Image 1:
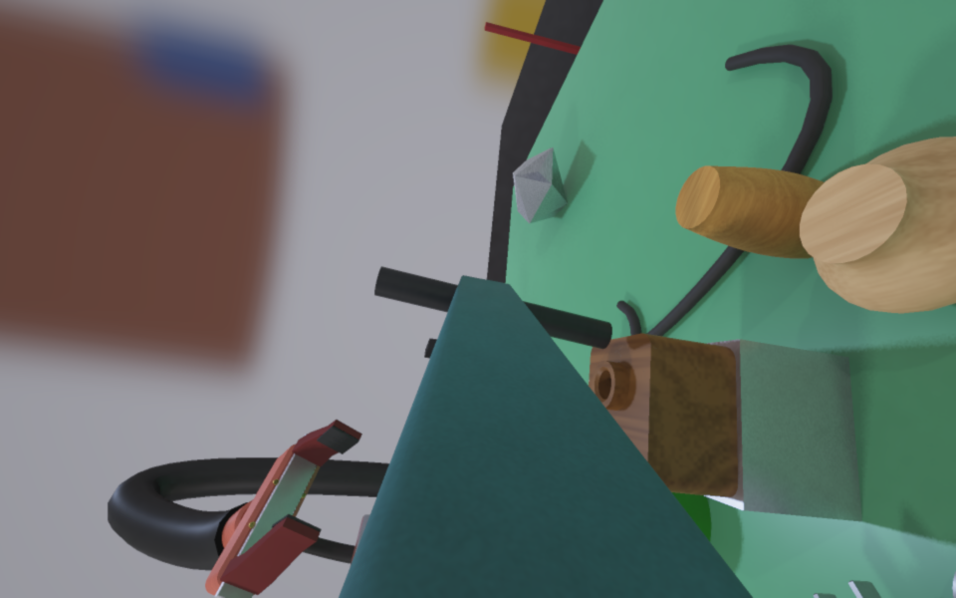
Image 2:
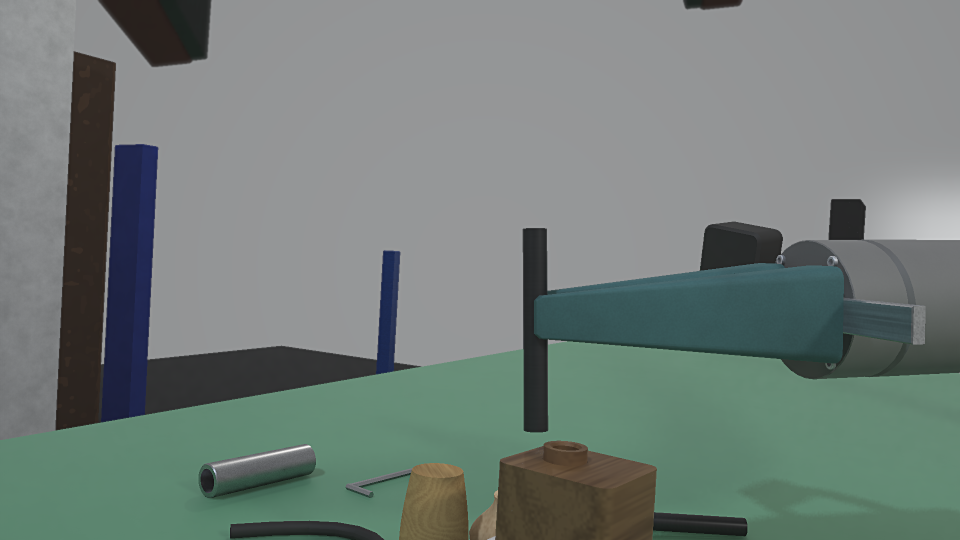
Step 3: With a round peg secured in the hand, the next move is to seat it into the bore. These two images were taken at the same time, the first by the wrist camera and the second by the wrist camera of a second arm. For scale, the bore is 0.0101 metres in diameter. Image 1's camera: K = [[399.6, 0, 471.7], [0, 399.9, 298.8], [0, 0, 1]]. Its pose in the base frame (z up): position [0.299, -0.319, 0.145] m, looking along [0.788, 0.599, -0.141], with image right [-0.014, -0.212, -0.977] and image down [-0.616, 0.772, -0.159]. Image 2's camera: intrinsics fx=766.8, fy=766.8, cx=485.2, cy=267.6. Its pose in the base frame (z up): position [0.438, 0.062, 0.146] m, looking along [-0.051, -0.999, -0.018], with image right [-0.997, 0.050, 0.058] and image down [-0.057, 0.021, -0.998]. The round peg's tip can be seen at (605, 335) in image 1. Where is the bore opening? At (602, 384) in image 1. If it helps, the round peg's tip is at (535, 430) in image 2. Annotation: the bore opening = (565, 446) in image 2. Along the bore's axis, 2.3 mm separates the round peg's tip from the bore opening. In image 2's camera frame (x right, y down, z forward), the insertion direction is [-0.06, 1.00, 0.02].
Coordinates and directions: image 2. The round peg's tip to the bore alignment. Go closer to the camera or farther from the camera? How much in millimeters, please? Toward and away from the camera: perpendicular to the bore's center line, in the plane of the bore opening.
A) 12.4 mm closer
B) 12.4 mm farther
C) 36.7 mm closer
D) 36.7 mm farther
A
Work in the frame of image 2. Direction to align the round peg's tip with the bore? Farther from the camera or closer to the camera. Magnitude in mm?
Closer, 12.4 mm
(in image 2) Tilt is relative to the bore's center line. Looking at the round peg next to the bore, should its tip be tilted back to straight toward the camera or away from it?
Its tip should be tilted back away from the camera.
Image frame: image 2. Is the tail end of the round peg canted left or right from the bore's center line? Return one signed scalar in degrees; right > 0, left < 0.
-3.8
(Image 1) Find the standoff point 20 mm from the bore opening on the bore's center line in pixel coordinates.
(548, 376)
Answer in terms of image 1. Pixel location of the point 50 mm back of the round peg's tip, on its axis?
(465, 301)
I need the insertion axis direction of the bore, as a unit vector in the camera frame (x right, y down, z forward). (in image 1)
[0.98, 0.16, 0.14]
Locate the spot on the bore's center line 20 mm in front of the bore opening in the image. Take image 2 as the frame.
(569, 393)
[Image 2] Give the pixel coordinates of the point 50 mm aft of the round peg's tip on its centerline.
(535, 302)
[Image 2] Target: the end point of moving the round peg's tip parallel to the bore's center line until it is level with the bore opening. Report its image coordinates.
(535, 436)
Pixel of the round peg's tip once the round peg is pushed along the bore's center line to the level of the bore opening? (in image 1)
(611, 336)
